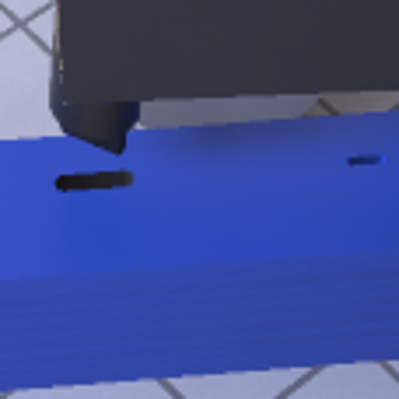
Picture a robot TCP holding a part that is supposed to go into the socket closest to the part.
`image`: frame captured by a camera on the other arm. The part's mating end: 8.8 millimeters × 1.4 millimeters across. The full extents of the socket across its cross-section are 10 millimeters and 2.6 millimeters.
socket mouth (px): (94, 181)
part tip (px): (92, 140)
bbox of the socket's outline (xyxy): [54, 170, 133, 191]
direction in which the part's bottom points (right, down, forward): [-0.06, 0.48, 0.87]

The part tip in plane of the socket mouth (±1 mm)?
no
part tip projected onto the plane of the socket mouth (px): (93, 168)

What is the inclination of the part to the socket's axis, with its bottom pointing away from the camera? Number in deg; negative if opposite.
-1

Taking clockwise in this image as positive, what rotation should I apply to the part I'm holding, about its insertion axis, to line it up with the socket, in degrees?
-31°

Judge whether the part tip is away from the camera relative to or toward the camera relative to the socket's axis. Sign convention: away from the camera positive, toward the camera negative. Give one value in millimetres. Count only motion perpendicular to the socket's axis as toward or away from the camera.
1.9

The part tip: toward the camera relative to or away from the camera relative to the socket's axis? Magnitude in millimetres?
1.9 mm away

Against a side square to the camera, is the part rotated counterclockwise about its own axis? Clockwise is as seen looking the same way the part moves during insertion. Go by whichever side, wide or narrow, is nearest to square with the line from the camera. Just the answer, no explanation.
no
